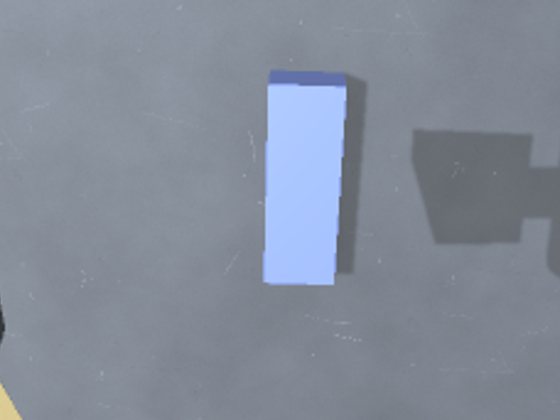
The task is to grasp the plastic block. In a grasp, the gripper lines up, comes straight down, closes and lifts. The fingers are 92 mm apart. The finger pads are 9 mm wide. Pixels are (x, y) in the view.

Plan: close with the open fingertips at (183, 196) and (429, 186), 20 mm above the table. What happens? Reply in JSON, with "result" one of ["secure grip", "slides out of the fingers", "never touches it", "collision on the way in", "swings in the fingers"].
{"result": "never touches it"}
